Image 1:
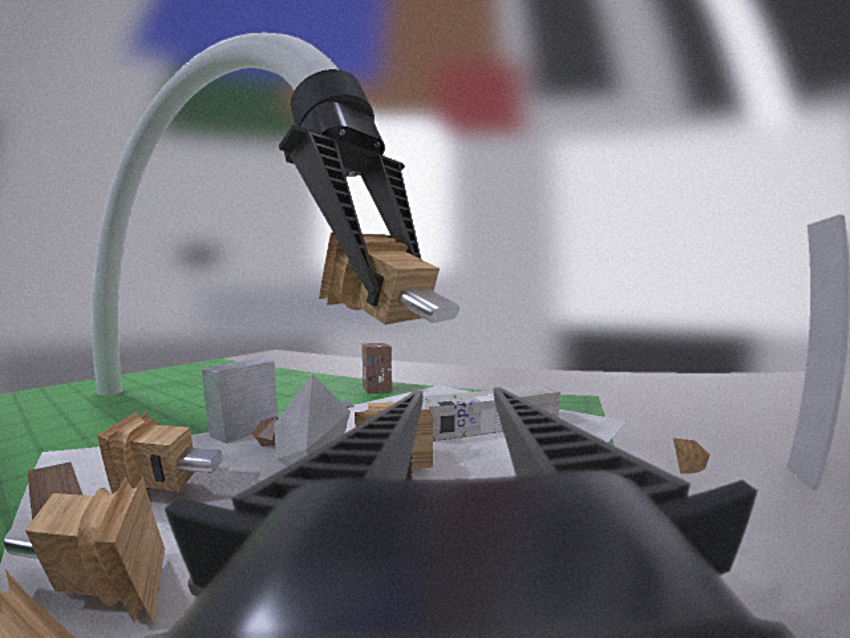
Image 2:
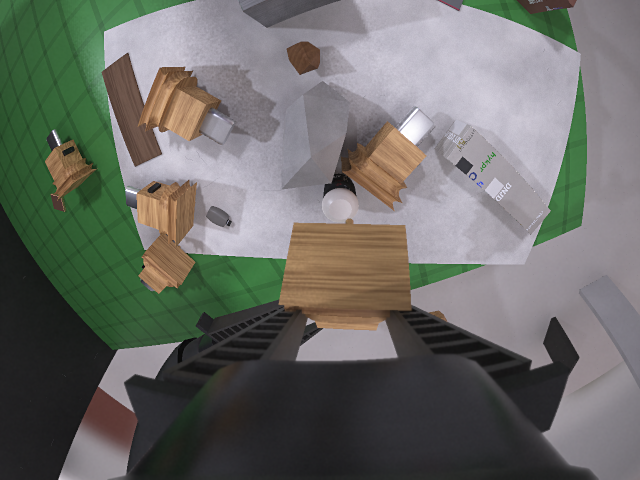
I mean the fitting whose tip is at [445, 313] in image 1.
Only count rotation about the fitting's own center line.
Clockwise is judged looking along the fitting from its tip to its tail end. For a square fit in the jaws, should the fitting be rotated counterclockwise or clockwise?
clockwise
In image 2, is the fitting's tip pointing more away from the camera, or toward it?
away
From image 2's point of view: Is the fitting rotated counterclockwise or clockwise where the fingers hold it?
clockwise
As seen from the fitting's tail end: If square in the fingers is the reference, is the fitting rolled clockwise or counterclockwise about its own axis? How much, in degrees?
clockwise, 5°
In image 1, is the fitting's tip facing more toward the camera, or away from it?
toward
